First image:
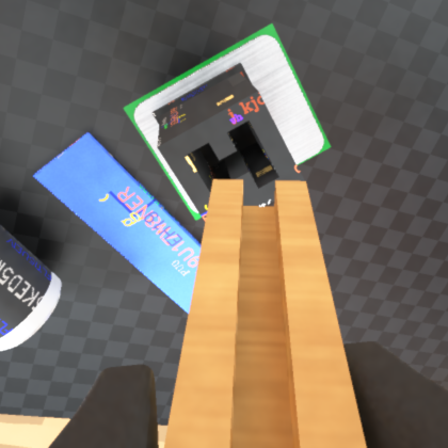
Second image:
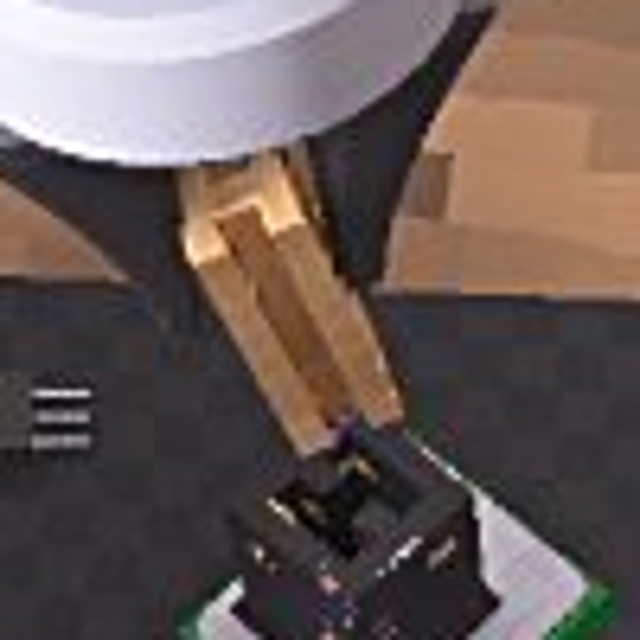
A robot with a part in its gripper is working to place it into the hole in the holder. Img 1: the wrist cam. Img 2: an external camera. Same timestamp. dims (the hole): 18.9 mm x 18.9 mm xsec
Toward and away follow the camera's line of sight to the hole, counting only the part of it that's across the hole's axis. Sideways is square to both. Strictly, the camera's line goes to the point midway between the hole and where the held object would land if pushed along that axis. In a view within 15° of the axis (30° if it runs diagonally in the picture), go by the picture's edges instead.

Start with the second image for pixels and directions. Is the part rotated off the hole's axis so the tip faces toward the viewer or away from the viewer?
Away
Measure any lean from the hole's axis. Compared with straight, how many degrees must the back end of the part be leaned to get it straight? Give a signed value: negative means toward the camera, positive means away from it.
+7°
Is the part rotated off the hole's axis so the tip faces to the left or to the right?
Right
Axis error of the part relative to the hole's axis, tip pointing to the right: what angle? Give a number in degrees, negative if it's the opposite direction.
9
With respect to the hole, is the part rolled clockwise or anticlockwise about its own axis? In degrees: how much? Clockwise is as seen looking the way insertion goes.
Clockwise, 28 degrees
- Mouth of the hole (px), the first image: (234, 166)
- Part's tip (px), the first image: (258, 217)
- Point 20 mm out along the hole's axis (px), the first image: (246, 196)
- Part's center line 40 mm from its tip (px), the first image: (260, 398)
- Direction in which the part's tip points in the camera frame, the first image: [0.06, -0.41, 0.91]
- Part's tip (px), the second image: (337, 391)
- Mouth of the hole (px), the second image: (349, 496)
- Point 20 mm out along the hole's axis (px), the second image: (338, 431)
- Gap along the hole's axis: 30.9 mm
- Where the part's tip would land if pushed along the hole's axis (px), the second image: (353, 494)
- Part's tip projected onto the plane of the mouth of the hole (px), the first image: (236, 165)
